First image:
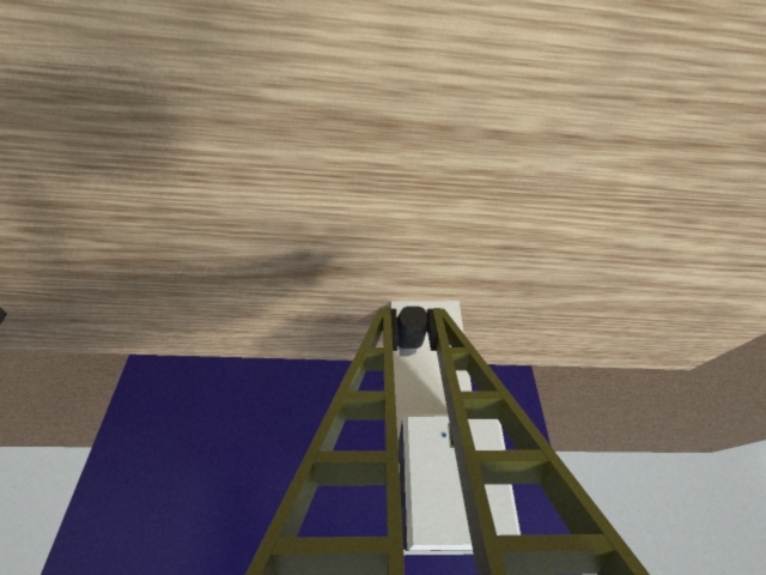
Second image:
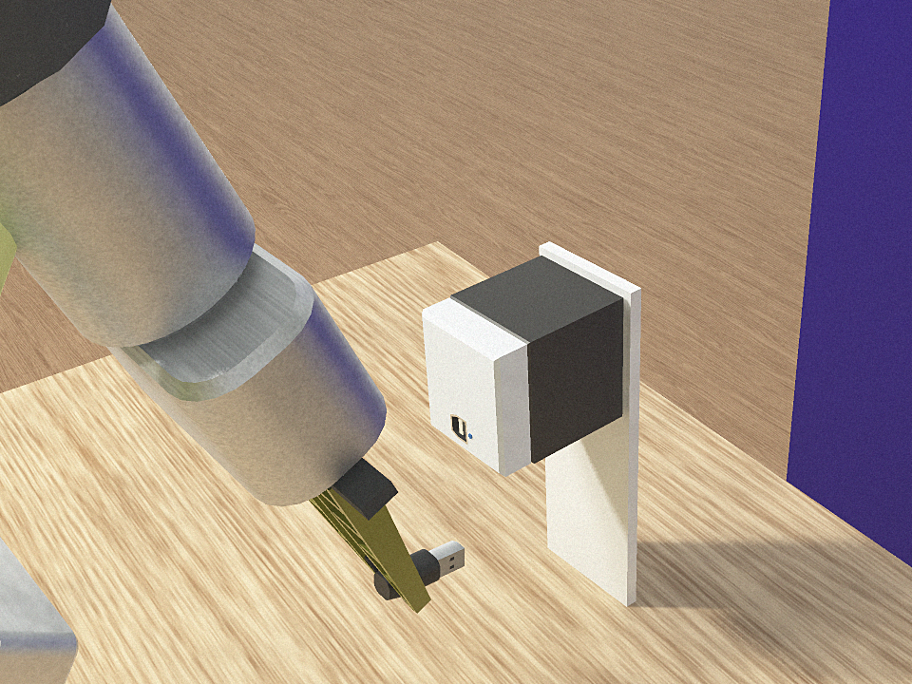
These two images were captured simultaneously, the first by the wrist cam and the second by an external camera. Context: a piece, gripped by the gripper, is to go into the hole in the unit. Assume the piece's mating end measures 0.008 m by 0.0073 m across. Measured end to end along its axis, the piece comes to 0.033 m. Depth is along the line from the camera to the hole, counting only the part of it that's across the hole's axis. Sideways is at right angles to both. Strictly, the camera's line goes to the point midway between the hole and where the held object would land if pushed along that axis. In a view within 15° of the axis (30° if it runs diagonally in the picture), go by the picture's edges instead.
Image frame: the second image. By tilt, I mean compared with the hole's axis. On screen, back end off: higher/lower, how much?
Higher, 4°
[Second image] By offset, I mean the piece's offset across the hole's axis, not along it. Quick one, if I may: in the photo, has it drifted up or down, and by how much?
Down, 38.6 mm
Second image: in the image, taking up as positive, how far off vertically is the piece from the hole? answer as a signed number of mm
-38.6 mm
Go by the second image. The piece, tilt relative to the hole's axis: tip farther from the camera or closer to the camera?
farther
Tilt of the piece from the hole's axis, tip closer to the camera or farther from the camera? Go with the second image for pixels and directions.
farther
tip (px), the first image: [407, 347]
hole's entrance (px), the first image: [459, 435]
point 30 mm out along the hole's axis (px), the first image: [473, 416]
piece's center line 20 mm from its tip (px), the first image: [410, 329]
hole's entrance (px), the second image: [459, 427]
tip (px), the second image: [458, 551]
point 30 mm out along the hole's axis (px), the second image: [390, 461]
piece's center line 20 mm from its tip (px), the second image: [412, 572]
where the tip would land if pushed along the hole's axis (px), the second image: [502, 527]
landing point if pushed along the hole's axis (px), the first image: [404, 364]
